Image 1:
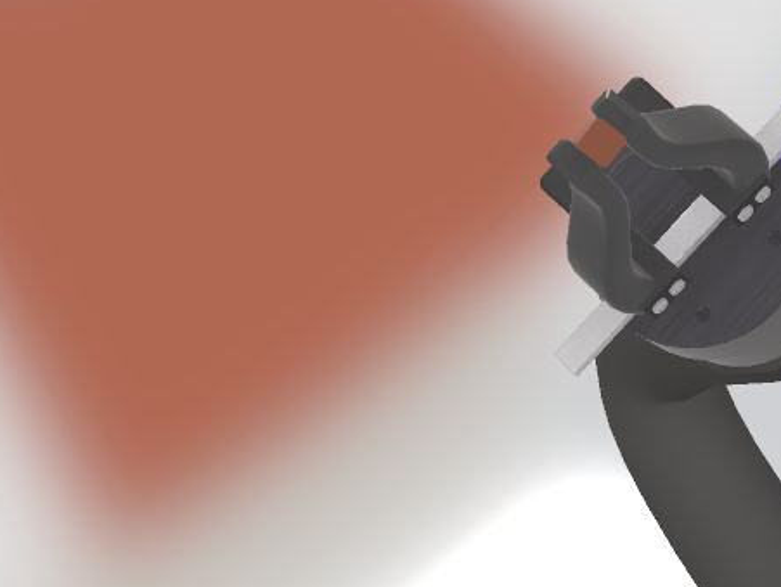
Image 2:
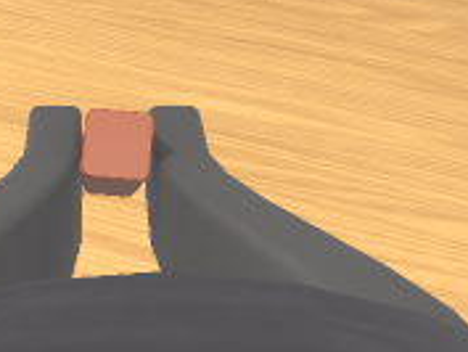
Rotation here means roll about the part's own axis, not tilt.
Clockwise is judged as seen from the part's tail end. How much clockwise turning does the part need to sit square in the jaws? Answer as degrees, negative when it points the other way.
-5

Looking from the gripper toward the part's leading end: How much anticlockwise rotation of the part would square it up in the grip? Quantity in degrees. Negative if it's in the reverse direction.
+5

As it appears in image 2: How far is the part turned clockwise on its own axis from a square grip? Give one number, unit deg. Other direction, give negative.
+5
